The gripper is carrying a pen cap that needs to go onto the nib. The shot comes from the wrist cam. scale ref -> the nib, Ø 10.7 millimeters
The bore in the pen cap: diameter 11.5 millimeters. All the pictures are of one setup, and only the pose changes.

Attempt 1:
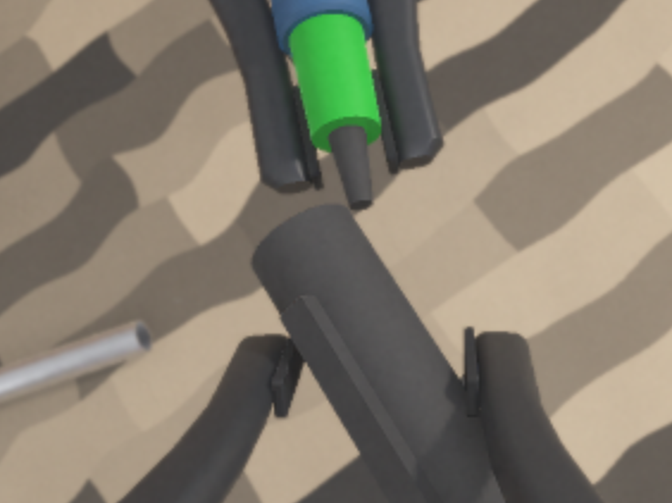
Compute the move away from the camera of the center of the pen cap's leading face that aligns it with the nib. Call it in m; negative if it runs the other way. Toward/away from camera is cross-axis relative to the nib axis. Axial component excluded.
-0.001
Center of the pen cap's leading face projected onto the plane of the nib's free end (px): [297, 220]
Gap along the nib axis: 0.003 m

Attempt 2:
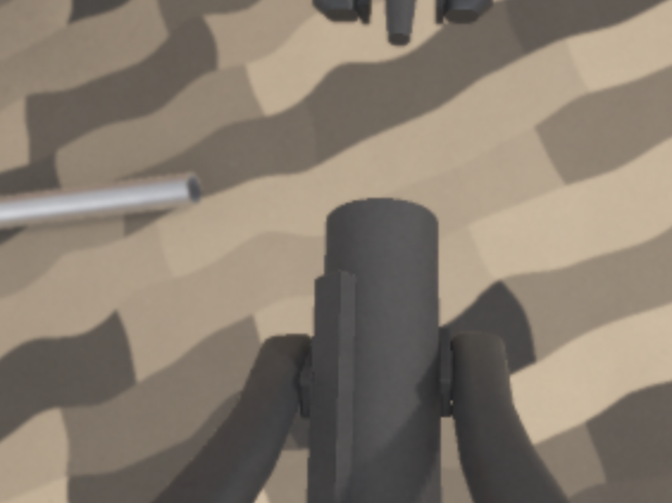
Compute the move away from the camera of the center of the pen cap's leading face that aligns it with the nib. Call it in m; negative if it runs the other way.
-0.004
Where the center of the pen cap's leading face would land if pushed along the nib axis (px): [389, 54]
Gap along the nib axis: 0.025 m

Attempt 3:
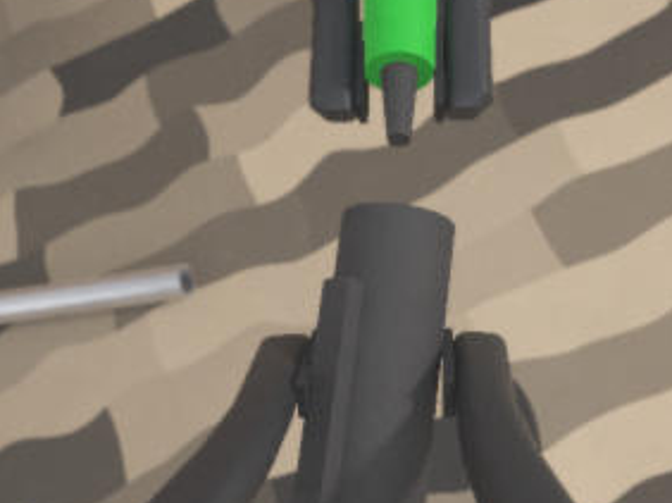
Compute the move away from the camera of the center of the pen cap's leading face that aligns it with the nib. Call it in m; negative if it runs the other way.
-0.002
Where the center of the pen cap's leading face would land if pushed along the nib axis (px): [399, 146]
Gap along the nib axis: 0.011 m

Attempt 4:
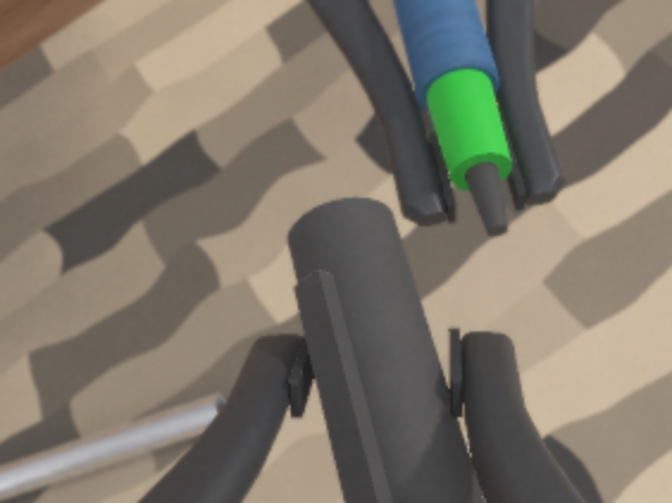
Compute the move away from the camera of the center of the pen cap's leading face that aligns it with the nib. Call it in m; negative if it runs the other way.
0.011
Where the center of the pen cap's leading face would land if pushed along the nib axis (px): [340, 224]
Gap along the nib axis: 0.001 m

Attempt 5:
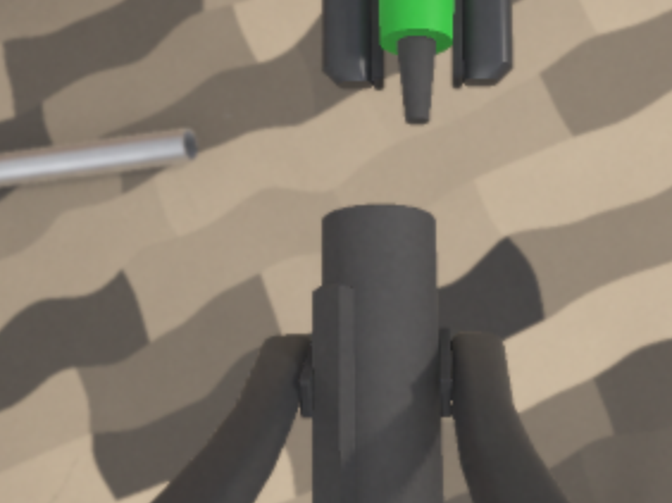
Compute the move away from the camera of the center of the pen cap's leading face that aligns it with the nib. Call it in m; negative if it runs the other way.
-0.001
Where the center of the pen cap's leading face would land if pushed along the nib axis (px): [378, 122]
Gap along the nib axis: 0.013 m

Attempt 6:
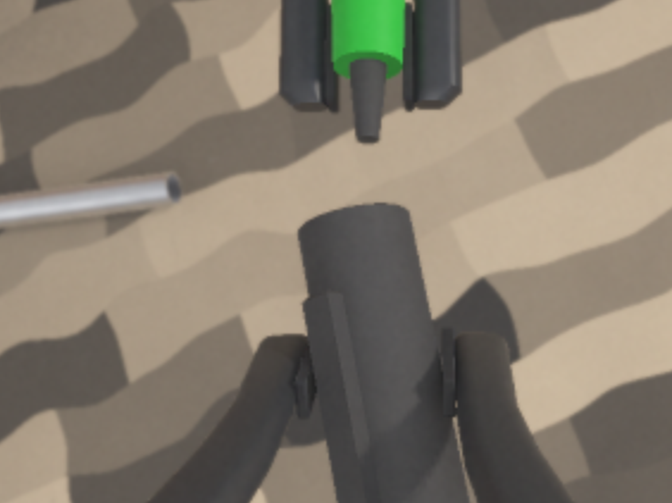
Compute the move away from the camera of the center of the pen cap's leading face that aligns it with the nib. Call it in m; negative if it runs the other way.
0.003
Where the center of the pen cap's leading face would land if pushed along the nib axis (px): [354, 132]
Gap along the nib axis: 0.012 m

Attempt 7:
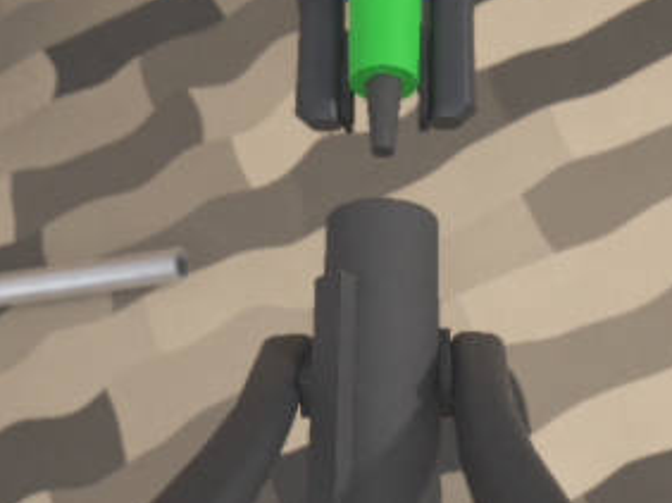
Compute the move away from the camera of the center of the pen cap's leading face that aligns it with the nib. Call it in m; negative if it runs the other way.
0.000
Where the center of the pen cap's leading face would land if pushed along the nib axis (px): [382, 152]
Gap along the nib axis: 0.010 m
